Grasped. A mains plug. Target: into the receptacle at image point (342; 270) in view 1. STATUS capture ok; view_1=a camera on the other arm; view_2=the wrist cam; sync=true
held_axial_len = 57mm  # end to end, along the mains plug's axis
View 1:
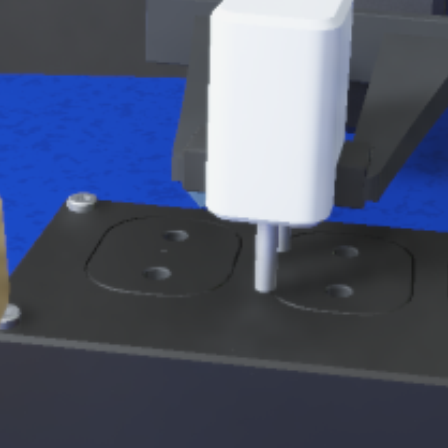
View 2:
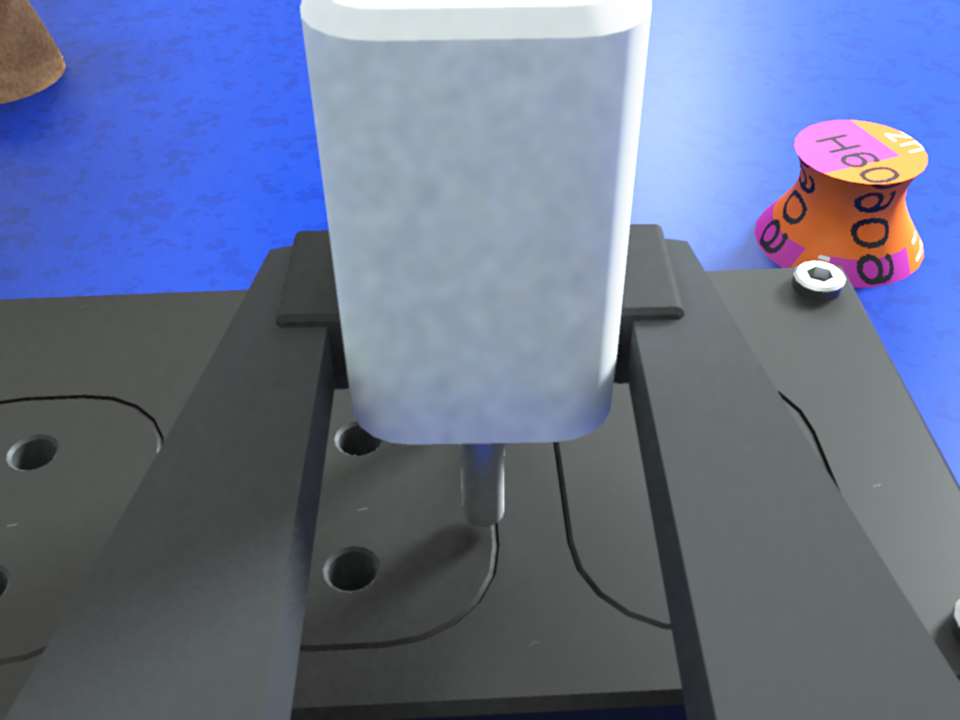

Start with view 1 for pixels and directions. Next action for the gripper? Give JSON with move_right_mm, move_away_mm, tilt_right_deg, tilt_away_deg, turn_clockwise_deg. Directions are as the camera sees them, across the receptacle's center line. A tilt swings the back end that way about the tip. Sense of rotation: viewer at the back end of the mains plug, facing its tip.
{"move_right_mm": 14.5, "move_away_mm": 4.2, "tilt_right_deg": 0, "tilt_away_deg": -1, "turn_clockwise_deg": -2}

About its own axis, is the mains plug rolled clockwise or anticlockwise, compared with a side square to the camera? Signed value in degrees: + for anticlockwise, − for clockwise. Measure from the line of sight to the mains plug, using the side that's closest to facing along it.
-8.2
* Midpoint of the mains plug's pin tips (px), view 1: [272, 268]
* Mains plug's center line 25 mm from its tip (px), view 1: [278, 155]
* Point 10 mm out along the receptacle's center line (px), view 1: [345, 227]
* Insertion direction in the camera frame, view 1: [-0.06, 0.94, 0.34]
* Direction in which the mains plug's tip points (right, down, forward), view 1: [-0.06, 0.94, 0.33]
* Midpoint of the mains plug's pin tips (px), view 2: [482, 449]
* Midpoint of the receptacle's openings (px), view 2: [356, 499]
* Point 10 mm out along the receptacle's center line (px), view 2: [346, 434]
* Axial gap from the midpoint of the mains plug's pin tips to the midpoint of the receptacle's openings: 2 mm
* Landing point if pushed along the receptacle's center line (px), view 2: [482, 458]
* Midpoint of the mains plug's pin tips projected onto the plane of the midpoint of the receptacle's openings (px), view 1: [272, 275]

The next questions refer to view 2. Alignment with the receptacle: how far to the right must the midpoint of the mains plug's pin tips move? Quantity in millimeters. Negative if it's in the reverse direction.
-14

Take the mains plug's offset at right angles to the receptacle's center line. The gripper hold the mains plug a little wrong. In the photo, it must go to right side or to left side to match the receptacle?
Left side
